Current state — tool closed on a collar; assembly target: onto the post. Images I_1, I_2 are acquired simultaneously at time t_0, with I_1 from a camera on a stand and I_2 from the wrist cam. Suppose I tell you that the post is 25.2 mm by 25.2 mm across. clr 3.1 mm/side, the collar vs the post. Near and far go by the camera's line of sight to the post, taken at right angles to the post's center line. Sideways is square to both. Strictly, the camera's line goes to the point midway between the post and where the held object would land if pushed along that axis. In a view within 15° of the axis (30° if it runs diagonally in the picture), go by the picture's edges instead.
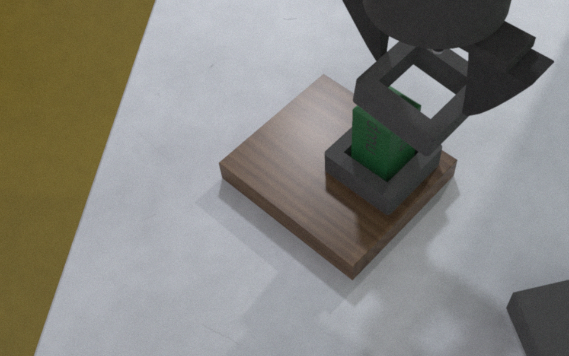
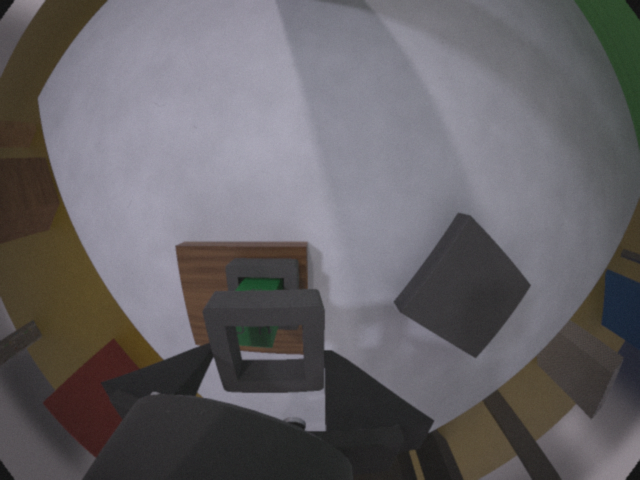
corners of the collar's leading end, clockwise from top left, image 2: (212, 290), (319, 288), (319, 368), (230, 370)
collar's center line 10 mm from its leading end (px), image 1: (422, 88)
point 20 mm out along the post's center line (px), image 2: (235, 352)
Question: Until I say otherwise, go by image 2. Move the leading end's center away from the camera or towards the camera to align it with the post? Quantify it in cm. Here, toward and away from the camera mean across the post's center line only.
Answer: 1.1 cm away
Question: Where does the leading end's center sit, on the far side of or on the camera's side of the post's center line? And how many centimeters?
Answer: 1.1 cm to the camera's side
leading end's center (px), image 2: (269, 335)
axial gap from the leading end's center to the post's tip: 1.0 cm
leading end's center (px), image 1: (418, 100)
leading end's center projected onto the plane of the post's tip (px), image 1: (416, 113)
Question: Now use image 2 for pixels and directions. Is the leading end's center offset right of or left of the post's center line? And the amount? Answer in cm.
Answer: 1.2 cm right
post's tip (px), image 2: (246, 330)
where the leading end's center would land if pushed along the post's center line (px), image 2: (273, 323)
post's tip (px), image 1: (387, 104)
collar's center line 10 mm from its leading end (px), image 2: (268, 347)
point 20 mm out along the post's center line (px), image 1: (389, 78)
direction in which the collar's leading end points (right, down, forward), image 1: [-0.03, 0.49, 0.87]
